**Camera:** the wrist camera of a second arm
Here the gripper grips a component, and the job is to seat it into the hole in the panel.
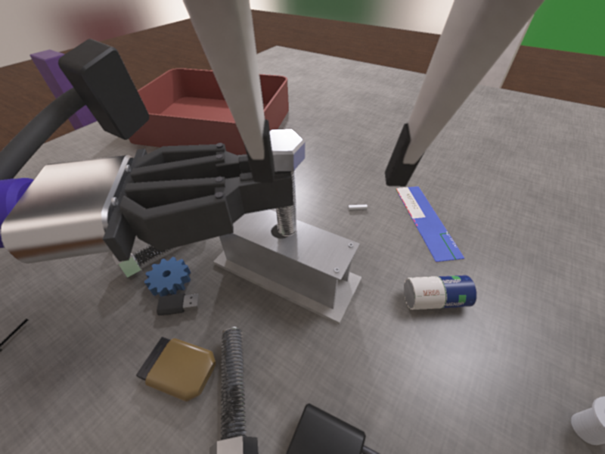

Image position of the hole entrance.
(281, 230)

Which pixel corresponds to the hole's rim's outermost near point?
(282, 238)

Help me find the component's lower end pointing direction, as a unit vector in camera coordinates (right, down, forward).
[0.00, 0.65, 0.76]

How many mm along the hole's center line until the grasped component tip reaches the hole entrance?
0.6 mm

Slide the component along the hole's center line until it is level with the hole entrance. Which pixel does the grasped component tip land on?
(287, 229)

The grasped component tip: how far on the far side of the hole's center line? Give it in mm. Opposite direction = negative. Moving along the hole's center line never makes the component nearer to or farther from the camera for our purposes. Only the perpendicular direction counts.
0.3

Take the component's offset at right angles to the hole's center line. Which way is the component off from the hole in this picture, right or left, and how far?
Right, 5.0 mm

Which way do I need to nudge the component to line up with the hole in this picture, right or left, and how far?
Left, 5.0 mm

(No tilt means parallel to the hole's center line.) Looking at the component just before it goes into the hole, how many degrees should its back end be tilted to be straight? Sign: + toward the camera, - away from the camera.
-4°

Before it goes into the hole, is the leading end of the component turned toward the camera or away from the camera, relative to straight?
away

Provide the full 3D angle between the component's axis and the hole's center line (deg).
4°
